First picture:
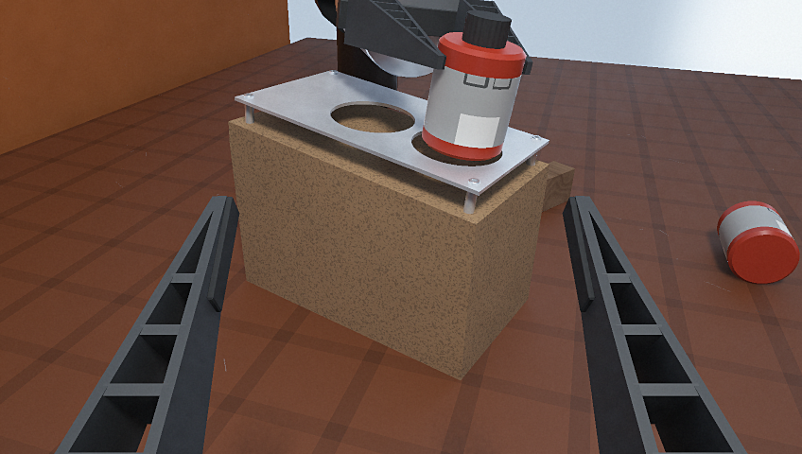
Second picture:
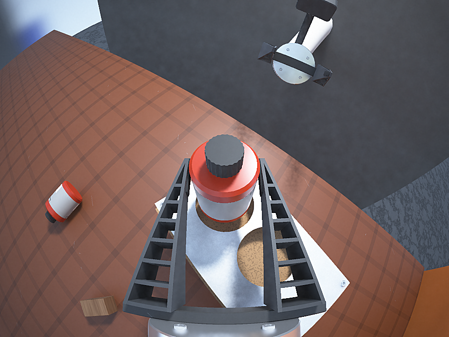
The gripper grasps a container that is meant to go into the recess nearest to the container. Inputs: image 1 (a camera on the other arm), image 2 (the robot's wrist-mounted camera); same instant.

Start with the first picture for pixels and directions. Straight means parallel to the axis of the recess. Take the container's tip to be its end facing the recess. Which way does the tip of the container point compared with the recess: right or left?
Left
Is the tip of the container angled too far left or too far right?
Too far left
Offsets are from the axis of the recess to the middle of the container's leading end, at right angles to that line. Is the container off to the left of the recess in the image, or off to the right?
It's off to the right.
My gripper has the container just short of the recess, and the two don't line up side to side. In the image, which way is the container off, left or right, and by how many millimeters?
Right, 1.9 mm
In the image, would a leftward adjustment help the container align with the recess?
Yes
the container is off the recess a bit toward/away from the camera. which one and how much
toward, 2.6 mm
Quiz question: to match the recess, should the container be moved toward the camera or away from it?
Away from it
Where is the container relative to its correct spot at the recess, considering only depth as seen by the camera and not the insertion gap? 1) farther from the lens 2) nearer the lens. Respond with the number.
2
